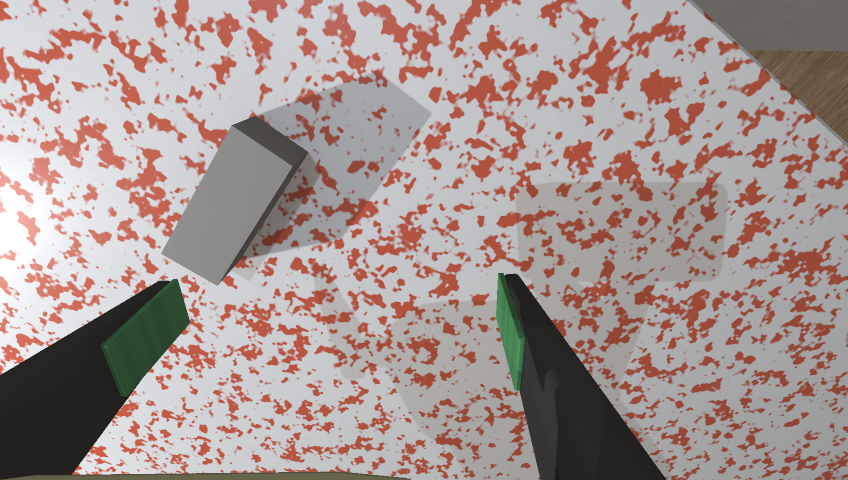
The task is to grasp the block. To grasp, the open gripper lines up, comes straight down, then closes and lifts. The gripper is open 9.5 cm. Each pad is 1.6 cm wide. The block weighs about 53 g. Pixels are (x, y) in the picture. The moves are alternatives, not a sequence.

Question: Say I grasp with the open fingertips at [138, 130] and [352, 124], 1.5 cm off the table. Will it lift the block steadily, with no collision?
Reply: No

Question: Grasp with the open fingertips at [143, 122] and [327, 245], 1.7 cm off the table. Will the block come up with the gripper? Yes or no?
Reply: Yes

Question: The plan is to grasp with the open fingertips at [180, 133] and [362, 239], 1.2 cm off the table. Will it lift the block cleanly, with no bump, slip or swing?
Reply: Yes.
